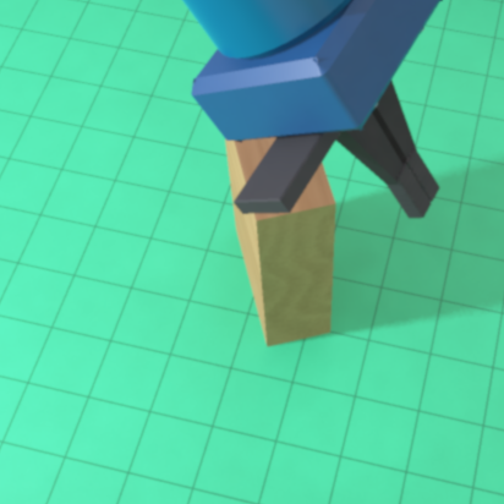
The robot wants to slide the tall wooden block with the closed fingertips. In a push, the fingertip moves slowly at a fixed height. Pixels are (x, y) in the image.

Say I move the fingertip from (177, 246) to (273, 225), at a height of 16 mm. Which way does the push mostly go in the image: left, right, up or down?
right

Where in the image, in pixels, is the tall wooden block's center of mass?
(278, 218)

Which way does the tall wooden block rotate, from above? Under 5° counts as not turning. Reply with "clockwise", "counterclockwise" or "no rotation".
clockwise
